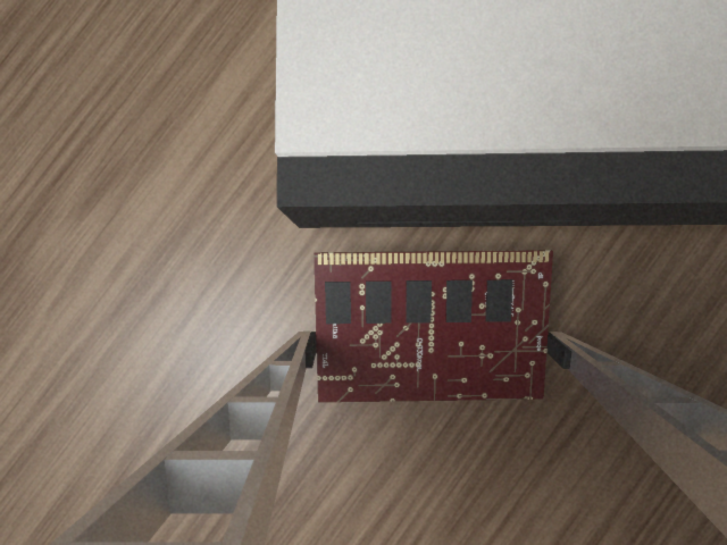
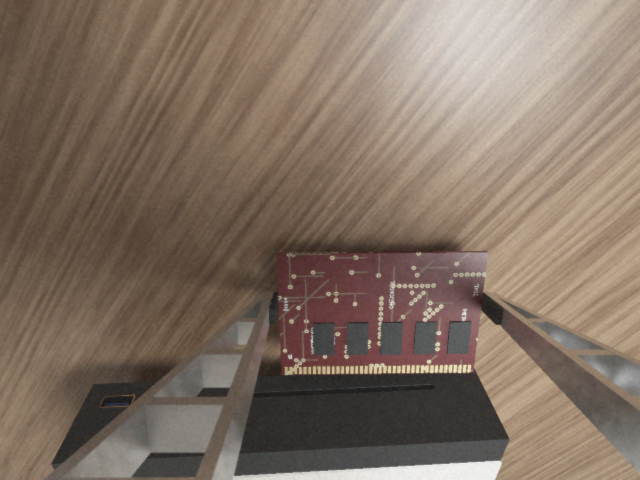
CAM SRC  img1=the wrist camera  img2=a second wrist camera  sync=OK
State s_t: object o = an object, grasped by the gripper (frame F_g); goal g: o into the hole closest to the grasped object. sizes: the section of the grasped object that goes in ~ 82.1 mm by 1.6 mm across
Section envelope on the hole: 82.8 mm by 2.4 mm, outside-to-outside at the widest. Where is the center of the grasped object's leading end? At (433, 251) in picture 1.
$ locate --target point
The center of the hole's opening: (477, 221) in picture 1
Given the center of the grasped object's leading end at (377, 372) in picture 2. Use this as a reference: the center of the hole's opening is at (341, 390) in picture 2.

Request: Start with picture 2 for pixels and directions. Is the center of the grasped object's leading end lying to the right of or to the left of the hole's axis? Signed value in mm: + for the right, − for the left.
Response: 15
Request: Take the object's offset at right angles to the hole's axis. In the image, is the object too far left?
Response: No
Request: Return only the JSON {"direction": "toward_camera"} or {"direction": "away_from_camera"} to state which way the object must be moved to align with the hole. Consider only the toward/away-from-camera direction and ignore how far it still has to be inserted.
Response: {"direction": "toward_camera"}
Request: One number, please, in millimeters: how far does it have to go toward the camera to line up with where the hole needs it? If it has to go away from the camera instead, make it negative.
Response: +4 mm
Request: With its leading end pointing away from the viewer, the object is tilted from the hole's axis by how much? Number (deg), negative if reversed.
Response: -14
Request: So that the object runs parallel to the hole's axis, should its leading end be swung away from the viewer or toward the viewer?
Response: Away
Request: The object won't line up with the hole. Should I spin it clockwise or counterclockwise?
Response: Spin it 3° counterclockwise.
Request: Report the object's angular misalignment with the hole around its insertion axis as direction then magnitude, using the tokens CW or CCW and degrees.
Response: CW 3
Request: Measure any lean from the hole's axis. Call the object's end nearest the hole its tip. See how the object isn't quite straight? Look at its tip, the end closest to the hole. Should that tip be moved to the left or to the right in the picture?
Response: Left
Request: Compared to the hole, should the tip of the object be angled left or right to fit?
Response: Left.
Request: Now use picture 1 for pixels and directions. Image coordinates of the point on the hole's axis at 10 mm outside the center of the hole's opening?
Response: (478, 250)
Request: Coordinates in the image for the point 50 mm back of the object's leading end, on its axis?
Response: (431, 388)
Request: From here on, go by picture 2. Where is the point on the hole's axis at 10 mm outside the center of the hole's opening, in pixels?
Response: (342, 375)
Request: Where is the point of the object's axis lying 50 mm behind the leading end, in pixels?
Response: (381, 263)
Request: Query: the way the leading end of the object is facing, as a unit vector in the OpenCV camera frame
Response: [0.01, 0.96, 0.29]
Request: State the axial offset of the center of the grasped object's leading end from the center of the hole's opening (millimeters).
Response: 10 mm
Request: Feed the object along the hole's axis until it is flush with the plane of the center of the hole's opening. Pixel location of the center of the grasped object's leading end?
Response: (375, 388)
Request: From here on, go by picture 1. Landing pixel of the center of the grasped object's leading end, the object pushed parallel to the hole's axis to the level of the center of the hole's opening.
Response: (433, 222)
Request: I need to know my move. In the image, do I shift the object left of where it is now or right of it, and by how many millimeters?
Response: Right of it, 15 mm
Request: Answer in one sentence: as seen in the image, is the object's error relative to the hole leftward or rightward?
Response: Its error is leftward.
